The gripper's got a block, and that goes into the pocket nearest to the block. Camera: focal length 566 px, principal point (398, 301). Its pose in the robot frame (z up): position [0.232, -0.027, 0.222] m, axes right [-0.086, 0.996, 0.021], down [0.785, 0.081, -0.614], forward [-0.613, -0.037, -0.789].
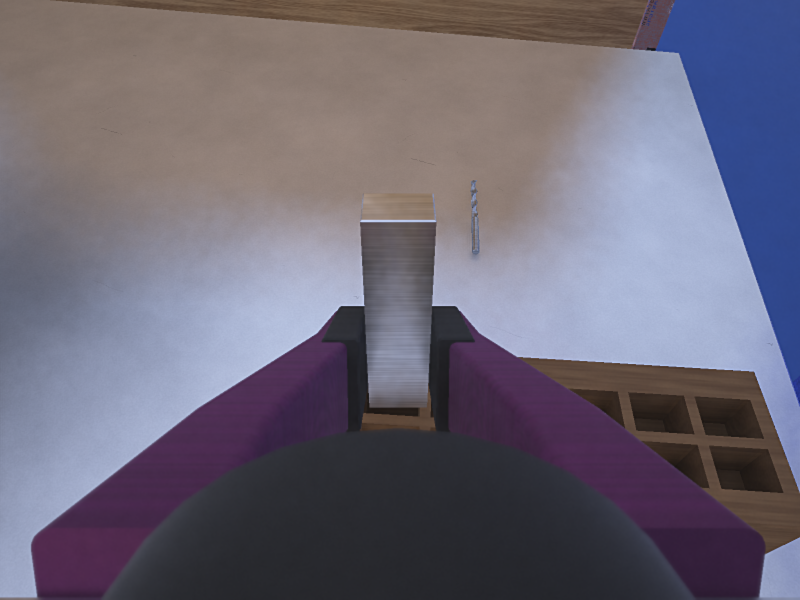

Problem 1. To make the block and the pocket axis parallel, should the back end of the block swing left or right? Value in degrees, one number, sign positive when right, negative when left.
2
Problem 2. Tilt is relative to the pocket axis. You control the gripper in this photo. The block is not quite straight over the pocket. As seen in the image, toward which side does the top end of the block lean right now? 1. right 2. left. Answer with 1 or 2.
2
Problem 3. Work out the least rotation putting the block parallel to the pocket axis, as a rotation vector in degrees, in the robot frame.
[-2, 12, 0]
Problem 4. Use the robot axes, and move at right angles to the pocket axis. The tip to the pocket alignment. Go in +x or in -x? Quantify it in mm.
-x, 4.1 mm
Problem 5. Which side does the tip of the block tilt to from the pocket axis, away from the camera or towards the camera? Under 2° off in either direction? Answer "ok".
Towards
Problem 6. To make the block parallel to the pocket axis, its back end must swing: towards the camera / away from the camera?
Towards
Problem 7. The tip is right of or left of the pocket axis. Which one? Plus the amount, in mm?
Right, 1.9 mm
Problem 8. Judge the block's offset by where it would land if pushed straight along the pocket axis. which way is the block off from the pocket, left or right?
right
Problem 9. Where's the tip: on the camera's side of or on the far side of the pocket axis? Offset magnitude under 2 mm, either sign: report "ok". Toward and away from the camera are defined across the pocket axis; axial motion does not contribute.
Camera's side
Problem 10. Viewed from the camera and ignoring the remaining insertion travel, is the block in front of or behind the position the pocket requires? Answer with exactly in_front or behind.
in_front
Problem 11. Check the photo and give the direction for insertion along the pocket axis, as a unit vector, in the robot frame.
[0.00, 0.00, -1.00]
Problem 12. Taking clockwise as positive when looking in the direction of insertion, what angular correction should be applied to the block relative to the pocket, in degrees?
3°
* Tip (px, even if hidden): (398, 392)
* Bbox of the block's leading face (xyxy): [370, 377, 425, 407]
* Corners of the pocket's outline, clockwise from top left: (366, 375), (421, 379), (419, 416), (362, 413)
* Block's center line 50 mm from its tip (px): (398, 274)
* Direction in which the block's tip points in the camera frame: [0.00, 0.76, 0.65]
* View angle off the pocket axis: 28°
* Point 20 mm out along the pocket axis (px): (393, 366)
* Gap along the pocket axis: 10.6 mm
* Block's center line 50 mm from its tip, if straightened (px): (402, 301)
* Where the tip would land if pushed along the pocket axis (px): (397, 406)
